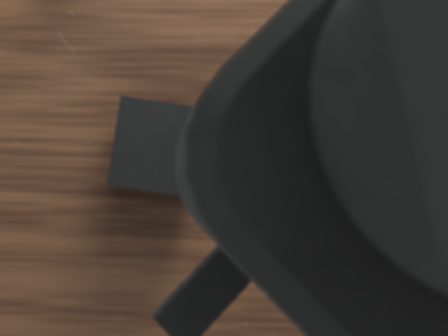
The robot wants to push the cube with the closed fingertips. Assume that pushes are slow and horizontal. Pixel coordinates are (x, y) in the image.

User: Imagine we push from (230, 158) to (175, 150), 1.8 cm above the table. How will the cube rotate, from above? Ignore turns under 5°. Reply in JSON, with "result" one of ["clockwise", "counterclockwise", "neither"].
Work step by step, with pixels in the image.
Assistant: In the image, it goes mostly left.
The center of mass is at (157, 148).
The push's line passes through the center of mass.
Pushing left, through the center of mass, slides it with almost no turn.
Answer: {"result": "neither"}
